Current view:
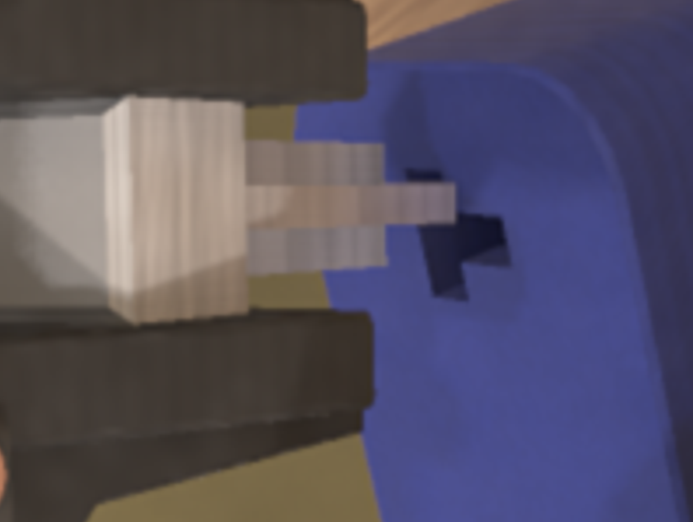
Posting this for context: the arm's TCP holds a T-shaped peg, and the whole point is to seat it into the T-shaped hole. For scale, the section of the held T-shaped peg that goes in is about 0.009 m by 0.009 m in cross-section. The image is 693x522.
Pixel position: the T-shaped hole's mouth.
[462, 237]
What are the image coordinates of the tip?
[400, 204]
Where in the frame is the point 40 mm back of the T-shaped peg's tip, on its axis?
[55, 212]
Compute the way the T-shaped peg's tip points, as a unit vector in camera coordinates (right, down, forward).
[0.47, -0.03, 0.88]
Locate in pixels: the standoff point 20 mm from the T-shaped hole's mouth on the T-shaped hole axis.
[243, 332]
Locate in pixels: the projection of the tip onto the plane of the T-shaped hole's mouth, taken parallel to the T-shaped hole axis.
[424, 194]
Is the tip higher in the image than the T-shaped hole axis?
Yes
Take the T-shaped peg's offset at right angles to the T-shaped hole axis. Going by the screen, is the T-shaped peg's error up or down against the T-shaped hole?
The error is up on the screen.
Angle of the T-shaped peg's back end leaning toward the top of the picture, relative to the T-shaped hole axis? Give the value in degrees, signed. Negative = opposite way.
10
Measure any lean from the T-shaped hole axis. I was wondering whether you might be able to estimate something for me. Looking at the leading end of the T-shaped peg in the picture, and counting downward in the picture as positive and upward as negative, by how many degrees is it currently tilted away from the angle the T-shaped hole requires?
+10°
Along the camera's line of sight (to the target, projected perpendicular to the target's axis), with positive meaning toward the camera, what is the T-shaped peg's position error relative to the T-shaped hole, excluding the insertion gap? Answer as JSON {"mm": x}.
{"mm": -2.3}
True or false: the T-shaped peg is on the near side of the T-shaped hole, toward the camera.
False
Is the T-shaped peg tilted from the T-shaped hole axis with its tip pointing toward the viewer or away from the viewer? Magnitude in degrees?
Away, 27 deg
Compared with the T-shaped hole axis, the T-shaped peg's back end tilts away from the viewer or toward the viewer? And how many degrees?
Toward, 27 deg
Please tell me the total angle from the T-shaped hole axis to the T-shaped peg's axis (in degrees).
29 deg
